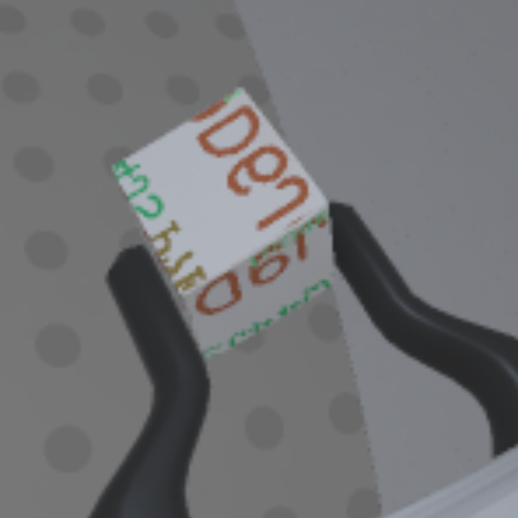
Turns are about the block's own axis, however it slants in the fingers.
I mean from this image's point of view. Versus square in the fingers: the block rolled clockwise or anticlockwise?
Anticlockwise
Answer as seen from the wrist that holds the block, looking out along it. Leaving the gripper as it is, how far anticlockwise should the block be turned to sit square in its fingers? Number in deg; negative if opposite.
-31
